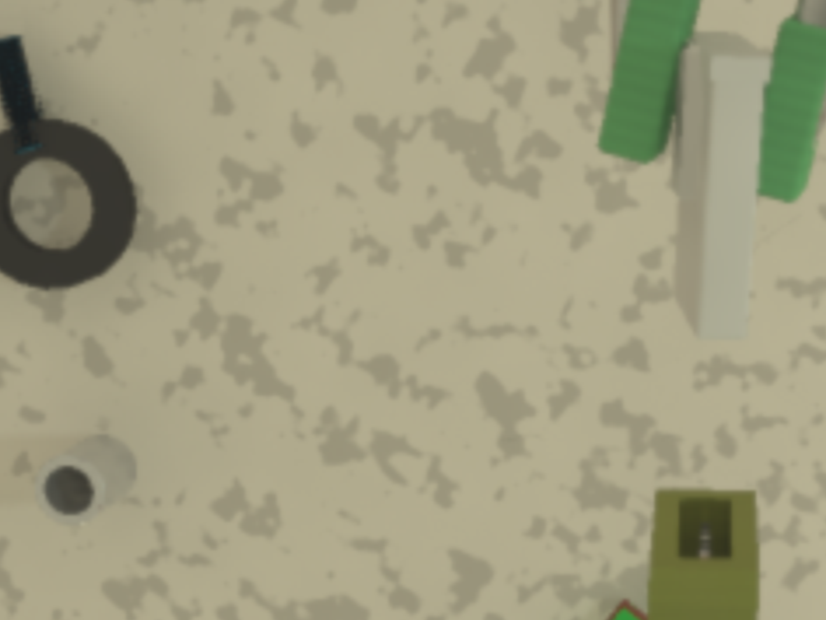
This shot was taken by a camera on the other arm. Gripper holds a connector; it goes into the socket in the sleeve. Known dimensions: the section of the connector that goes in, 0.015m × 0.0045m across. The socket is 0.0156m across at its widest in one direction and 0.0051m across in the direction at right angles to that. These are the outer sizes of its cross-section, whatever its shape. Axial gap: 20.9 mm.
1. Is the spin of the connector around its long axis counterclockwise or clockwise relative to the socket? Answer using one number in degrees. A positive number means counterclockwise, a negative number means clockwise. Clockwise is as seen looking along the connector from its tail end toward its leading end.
9

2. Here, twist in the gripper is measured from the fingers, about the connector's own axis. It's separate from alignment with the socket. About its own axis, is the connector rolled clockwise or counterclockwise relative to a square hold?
counterclockwise
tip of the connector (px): (708, 318)
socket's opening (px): (705, 527)
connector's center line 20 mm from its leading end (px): (722, 95)
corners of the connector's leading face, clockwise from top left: (672, 296), (719, 297), (747, 341), (696, 340)
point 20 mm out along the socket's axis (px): (709, 322)
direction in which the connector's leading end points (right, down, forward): [-0.05, 0.94, 0.33]
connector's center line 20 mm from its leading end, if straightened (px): (713, 95)
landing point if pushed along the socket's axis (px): (703, 533)
